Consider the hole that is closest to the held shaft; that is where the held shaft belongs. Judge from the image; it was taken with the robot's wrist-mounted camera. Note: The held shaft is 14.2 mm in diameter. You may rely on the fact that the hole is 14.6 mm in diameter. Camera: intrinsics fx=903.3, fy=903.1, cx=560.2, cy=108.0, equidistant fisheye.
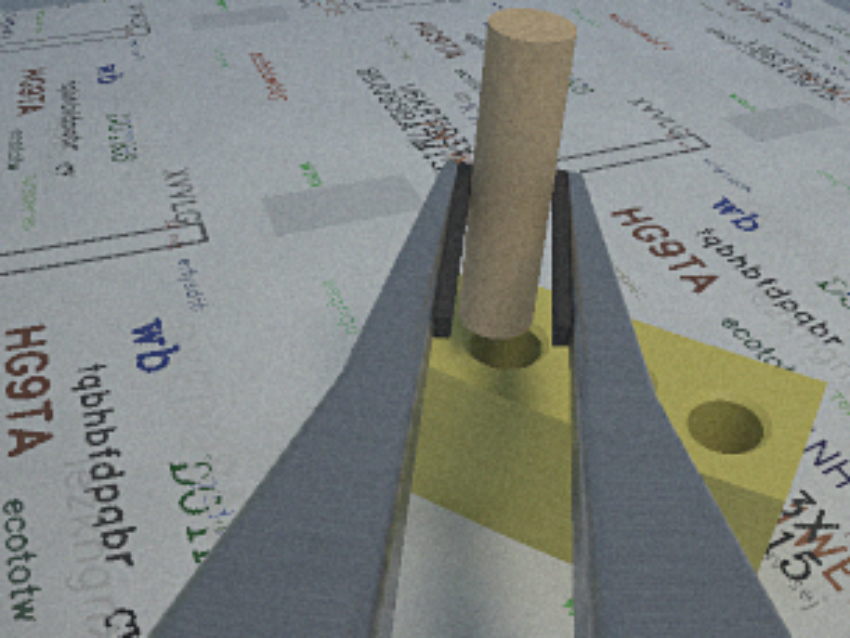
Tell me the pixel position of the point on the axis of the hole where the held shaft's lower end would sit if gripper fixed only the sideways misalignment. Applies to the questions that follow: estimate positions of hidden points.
(508, 305)

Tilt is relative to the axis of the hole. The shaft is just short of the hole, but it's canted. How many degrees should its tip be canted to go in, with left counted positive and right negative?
-2.7°

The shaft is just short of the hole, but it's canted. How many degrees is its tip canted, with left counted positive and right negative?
+2.7°

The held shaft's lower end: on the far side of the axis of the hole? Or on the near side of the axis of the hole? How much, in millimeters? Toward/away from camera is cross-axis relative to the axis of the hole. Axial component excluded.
3.1 mm to the near side

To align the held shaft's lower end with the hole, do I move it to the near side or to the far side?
Far side

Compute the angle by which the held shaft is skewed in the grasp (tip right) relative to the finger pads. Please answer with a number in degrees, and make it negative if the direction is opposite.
-2.6

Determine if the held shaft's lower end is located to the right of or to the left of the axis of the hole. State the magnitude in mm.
2.3 mm left

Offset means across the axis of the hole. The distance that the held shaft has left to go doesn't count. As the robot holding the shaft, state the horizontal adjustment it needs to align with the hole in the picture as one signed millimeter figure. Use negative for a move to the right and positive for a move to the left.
-2.3 mm

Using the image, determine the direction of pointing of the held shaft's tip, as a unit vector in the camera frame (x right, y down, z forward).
[-0.13, 0.89, 0.44]

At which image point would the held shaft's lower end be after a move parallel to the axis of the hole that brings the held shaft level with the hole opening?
(493, 350)

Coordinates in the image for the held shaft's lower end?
(496, 314)

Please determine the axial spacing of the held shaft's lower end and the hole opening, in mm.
9.0

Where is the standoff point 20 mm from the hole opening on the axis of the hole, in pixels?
(511, 258)

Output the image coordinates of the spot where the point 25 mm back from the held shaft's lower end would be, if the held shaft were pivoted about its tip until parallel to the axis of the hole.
(503, 201)

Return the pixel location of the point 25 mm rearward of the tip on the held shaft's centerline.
(509, 204)

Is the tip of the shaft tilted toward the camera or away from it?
away

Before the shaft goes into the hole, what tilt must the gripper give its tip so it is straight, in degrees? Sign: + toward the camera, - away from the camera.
+2.0°

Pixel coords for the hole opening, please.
(506, 340)

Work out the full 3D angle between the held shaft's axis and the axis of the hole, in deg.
3.3
